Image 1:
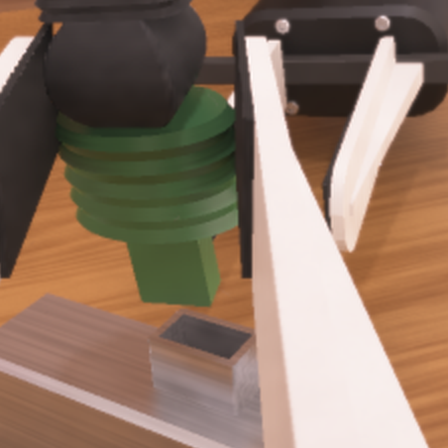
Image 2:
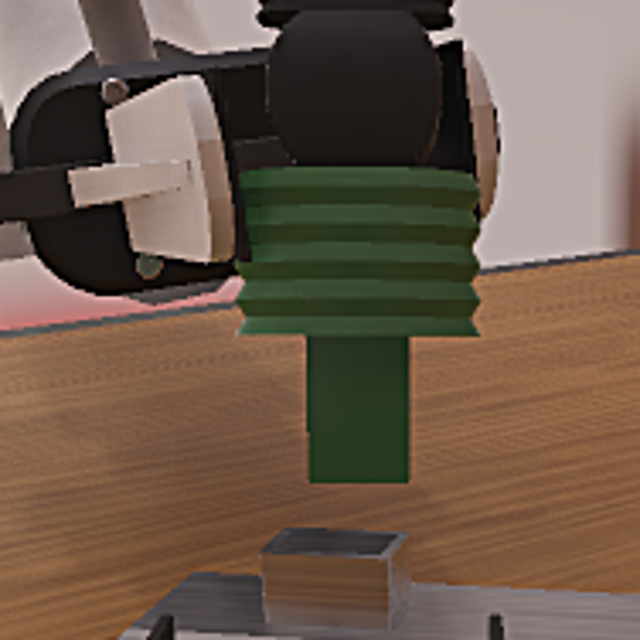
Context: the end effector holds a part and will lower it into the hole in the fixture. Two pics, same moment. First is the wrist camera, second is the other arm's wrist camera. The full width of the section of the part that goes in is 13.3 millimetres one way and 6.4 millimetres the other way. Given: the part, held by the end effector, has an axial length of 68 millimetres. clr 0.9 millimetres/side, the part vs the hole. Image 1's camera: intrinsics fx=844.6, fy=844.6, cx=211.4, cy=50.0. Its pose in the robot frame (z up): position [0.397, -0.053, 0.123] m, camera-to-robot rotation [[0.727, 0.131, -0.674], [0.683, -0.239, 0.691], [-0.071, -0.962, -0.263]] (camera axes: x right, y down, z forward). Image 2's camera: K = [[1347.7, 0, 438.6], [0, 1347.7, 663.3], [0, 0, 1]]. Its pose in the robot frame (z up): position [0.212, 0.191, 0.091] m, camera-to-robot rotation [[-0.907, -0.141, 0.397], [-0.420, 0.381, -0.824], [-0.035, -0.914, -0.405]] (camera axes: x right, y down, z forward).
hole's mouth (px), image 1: (205,335)
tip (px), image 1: (181,293)
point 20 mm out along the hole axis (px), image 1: (197,236)
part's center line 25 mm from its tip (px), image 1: (155,178)
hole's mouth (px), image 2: (335,542)
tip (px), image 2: (360,481)
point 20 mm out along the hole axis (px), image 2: (325,395)
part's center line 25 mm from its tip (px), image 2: (358,286)
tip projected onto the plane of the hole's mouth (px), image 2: (363,541)
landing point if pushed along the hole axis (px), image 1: (185,333)
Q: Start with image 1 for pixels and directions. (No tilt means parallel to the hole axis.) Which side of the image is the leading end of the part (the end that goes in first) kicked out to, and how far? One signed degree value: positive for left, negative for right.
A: -6°
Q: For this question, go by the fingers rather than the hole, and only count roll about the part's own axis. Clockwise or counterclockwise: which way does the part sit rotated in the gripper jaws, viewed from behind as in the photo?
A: Clockwise
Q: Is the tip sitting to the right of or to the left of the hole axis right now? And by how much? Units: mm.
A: left, 3.6 mm
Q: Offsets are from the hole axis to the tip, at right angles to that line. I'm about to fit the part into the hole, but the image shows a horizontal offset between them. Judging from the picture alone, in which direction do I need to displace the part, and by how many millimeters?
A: Right, 3.6 mm.
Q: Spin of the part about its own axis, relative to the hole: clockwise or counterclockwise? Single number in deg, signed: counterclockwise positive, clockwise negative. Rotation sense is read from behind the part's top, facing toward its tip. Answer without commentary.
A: 15
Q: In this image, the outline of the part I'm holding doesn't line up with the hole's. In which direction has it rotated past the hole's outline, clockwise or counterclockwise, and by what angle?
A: Counterclockwise, 15°.
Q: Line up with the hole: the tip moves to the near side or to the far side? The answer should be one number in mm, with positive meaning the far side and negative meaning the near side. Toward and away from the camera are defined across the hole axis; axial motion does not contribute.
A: -1.2
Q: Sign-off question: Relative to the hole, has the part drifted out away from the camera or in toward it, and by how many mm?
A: Out away from the camera, 1.2 mm
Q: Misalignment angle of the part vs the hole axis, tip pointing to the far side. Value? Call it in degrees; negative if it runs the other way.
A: 9
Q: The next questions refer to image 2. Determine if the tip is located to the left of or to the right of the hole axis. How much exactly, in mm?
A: right, 3.8 mm
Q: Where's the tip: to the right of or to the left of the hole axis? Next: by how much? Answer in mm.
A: right, 3.8 mm
